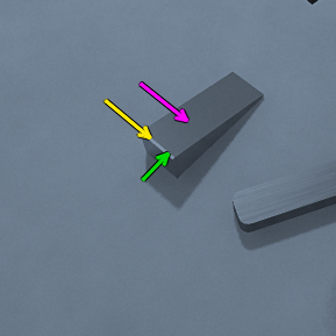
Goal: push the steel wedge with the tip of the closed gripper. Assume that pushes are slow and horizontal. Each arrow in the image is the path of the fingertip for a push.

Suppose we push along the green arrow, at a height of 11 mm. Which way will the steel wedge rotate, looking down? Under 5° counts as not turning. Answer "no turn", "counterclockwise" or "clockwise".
no turn
